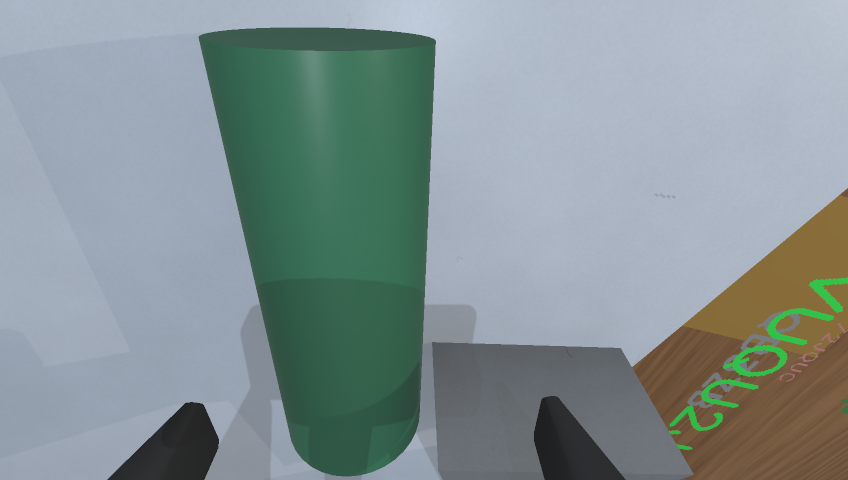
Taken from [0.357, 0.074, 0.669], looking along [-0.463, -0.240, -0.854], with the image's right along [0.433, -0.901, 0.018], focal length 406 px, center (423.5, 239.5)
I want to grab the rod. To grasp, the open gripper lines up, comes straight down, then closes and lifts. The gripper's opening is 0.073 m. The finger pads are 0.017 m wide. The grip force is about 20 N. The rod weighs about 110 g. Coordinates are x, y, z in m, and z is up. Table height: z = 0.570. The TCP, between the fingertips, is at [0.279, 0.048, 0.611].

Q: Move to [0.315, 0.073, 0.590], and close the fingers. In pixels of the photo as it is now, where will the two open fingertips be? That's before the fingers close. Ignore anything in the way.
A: [164, 206] and [505, 203]

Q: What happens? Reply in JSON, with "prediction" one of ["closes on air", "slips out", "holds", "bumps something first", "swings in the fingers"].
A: {"prediction": "holds"}

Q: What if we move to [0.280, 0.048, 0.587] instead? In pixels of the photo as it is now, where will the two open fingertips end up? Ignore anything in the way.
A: [250, 340] and [514, 336]

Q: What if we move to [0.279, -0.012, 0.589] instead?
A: [443, 404] and [679, 400]

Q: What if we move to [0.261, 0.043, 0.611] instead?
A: [217, 470] and [511, 464]
